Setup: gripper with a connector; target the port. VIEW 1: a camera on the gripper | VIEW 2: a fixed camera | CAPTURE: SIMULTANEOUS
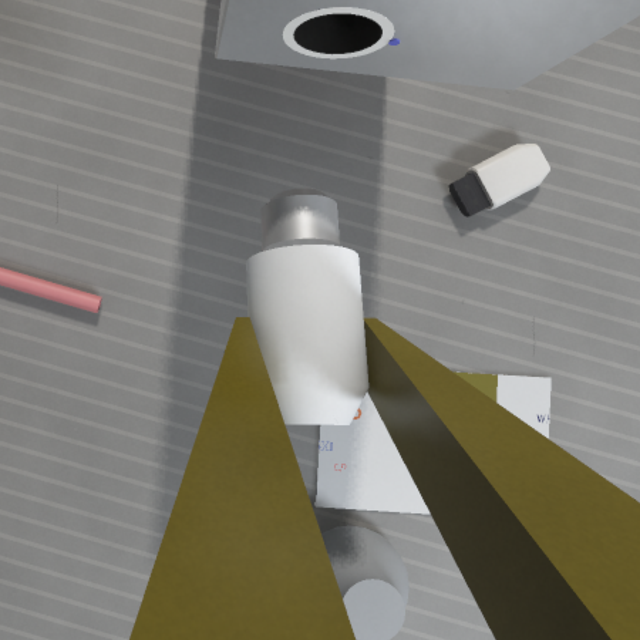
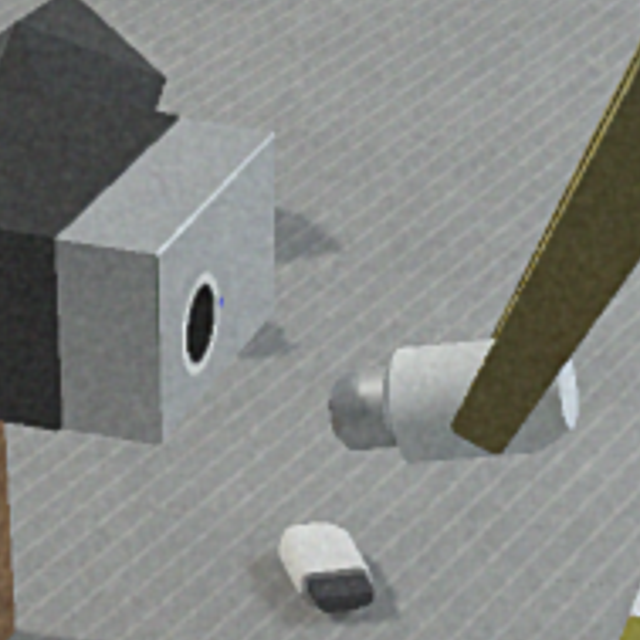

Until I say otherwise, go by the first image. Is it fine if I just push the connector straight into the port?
Not yet. Tilt the connector's back end 9 degrees to the left and 11 degrees away from the viewer, pivoting on its tip. Move the connector 4.1 mm to the right and 13.4 mm toward the viewer. Then guide it straight in.
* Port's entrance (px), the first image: (336, 35)
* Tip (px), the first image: (297, 198)
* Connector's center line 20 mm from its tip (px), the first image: (302, 289)
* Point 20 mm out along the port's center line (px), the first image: (325, 138)
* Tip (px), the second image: (337, 412)
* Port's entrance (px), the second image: (200, 323)
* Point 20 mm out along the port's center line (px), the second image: (295, 339)
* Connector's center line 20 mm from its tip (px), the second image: (434, 403)
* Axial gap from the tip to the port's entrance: 29.2 mm
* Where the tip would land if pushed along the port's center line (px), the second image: (199, 389)
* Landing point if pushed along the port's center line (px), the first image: (312, 64)
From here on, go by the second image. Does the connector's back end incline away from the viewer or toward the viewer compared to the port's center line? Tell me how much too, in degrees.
0 degrees
